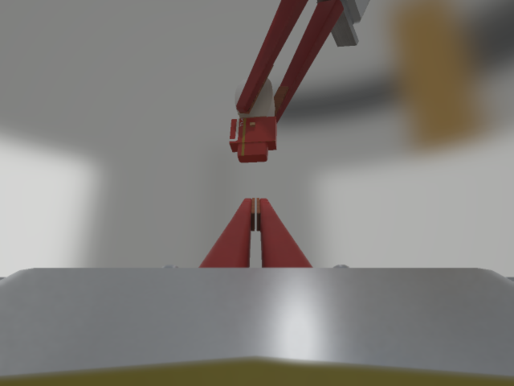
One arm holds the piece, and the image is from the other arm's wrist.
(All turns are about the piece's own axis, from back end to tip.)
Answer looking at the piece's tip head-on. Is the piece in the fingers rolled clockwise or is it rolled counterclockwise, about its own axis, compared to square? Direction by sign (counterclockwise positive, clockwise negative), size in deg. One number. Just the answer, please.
-23
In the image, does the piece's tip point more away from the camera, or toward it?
Toward
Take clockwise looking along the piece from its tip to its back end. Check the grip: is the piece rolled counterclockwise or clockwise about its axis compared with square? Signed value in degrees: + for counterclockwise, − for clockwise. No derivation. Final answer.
-23
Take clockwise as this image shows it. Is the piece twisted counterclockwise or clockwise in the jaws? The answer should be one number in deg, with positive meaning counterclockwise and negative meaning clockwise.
-23
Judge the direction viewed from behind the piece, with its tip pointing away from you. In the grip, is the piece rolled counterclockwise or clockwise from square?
Counterclockwise
